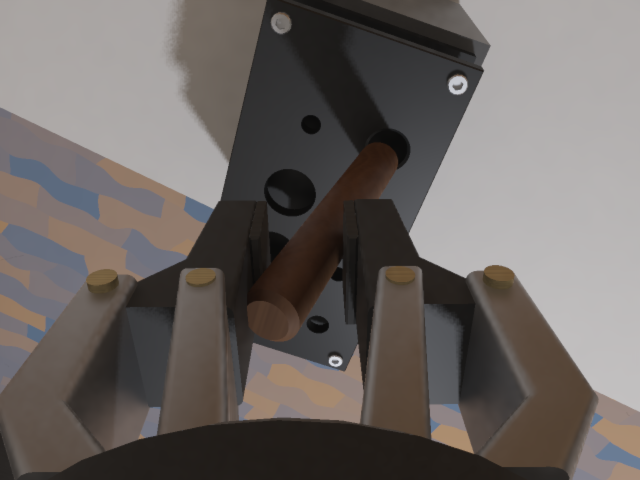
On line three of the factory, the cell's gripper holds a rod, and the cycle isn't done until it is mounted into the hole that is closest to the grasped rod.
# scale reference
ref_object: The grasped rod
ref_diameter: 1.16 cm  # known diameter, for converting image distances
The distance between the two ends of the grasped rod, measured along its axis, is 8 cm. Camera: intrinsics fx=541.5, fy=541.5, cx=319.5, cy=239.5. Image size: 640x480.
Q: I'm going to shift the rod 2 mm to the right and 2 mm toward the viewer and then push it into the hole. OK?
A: No. Swing the rod's tail end 13° to the right, pivoting on its tip. Then make that move, and push it straight in.

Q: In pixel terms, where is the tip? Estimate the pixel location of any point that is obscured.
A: [379, 159]

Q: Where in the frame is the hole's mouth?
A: [387, 150]

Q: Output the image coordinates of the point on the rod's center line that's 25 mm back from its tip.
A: [355, 193]

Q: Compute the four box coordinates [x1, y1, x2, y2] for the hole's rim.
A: [367, 131, 407, 169]

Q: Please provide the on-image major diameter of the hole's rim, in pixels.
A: 40

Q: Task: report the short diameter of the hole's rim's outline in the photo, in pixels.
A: 38

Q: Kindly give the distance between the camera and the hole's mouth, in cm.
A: 16.6 cm

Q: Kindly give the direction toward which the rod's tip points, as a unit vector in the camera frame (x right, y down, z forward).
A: [0.34, -0.48, 0.81]

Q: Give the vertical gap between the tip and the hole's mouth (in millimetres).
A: 3

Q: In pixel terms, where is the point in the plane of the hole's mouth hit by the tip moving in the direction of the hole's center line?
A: [380, 155]

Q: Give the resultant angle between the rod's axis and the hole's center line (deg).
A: 13
